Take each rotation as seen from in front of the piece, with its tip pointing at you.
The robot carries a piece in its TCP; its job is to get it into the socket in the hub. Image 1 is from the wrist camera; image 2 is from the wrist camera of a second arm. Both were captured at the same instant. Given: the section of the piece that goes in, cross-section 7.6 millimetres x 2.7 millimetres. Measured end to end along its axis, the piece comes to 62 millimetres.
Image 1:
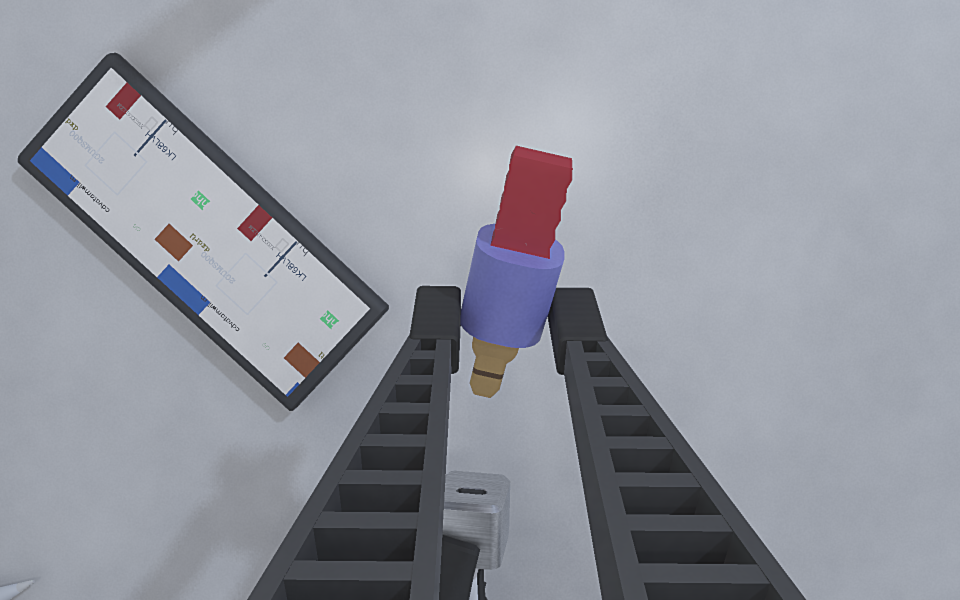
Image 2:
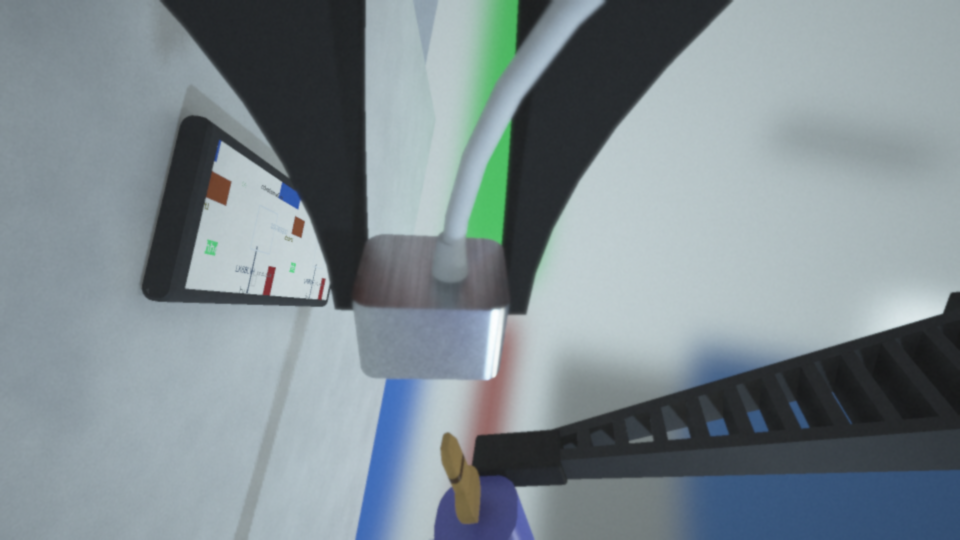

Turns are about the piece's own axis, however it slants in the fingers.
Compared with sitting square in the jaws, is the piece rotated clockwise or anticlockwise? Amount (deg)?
6 degrees anticlockwise
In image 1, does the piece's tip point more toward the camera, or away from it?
away
